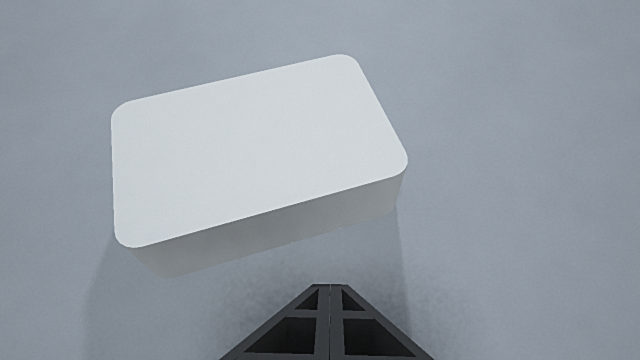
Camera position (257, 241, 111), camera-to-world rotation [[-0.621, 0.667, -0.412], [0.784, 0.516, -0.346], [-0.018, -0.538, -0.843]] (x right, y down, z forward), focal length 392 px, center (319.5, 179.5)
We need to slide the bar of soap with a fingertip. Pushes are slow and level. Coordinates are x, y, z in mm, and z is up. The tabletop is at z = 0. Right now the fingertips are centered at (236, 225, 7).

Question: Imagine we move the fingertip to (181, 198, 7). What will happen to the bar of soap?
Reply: It slides, and turns counterclockwise by about 35° (seen from above).
